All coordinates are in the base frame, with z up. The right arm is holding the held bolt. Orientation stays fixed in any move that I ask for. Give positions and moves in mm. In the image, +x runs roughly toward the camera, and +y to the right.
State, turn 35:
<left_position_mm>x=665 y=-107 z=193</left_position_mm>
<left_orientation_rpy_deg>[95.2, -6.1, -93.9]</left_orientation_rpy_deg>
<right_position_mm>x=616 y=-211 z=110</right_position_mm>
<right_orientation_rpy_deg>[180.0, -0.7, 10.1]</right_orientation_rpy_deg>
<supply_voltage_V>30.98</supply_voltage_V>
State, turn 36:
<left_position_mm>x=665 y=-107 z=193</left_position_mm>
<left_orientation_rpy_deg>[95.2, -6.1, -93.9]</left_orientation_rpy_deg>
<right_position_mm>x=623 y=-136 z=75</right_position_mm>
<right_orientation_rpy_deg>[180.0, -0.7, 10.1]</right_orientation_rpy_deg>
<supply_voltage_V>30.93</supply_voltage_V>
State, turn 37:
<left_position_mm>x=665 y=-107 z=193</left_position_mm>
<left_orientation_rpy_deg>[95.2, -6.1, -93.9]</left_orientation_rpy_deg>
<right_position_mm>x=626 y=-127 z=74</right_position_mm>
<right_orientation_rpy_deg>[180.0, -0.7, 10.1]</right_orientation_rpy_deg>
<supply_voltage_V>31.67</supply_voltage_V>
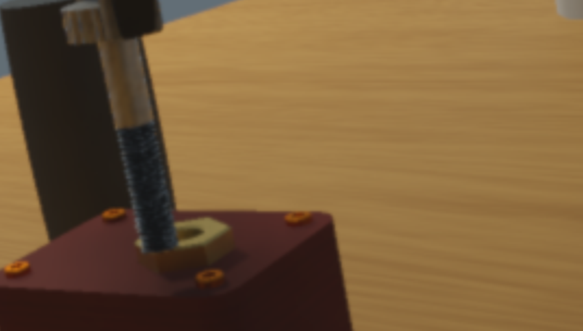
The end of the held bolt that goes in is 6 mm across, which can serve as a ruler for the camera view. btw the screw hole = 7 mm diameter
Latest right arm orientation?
[180.0, -0.7, 10.1]
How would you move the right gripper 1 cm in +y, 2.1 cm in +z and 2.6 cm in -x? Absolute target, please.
x=600 y=-117 z=95
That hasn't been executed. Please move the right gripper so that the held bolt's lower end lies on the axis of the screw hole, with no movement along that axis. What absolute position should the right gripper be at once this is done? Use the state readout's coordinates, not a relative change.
x=616 y=-123 z=74
